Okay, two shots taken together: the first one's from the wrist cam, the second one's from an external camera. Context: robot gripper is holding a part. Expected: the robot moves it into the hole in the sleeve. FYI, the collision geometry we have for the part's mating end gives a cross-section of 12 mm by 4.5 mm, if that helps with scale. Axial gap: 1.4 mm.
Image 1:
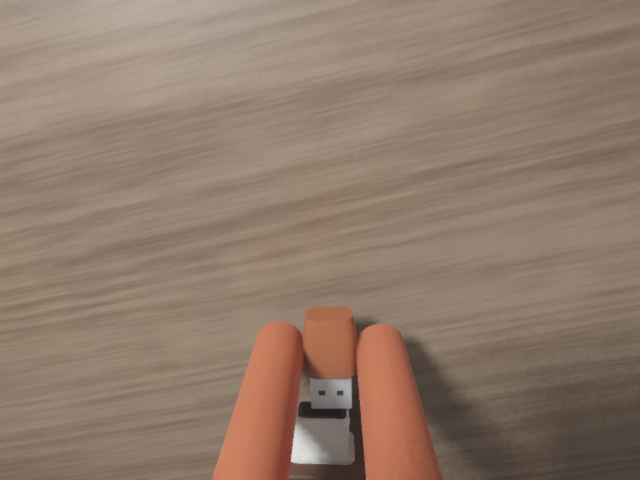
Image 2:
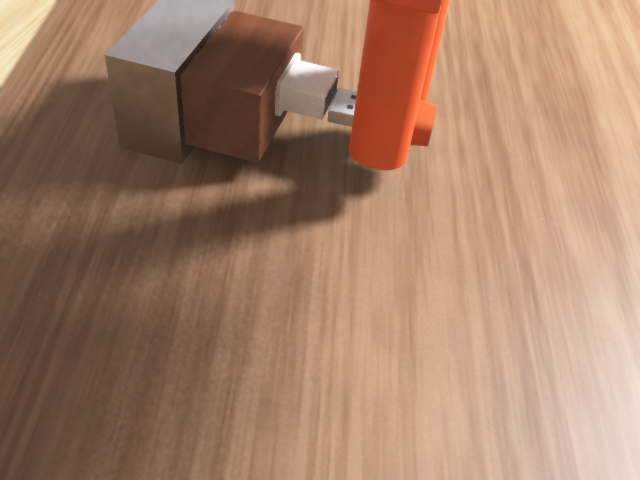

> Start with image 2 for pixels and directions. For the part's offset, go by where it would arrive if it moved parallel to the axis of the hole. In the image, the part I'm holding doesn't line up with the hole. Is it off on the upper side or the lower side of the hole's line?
lower
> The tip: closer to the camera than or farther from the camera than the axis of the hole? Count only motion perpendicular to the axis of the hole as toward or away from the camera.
Closer
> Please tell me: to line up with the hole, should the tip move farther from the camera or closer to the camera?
Farther
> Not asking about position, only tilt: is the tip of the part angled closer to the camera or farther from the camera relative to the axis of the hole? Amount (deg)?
2° closer
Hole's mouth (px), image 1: [322, 410]
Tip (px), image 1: [331, 403]
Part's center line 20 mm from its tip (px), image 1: [329, 345]
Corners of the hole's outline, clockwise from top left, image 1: [301, 403], [343, 404], [343, 416], [300, 415]
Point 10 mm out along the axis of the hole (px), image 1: [322, 381]
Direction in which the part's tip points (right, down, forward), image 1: [0.04, 0.95, 0.32]
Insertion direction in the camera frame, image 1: [-0.01, 0.95, 0.33]
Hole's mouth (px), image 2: [331, 94]
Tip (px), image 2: [332, 104]
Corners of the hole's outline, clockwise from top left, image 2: [337, 76], [336, 90], [324, 113], [325, 99]
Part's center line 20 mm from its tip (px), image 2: [398, 118]
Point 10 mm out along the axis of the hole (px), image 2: [363, 102]
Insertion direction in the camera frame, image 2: [-0.95, -0.26, 0.14]
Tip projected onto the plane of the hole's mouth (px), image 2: [328, 103]
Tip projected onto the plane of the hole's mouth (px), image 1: [331, 407]
